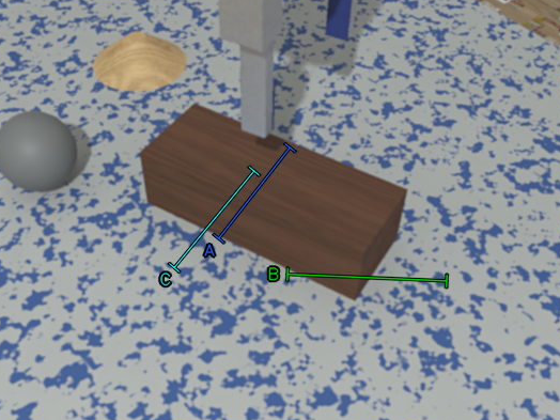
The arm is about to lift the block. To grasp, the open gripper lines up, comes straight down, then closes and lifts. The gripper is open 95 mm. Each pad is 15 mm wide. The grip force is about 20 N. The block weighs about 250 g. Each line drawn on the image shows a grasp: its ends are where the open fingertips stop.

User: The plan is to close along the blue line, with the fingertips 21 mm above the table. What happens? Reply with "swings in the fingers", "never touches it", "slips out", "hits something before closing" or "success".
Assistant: success
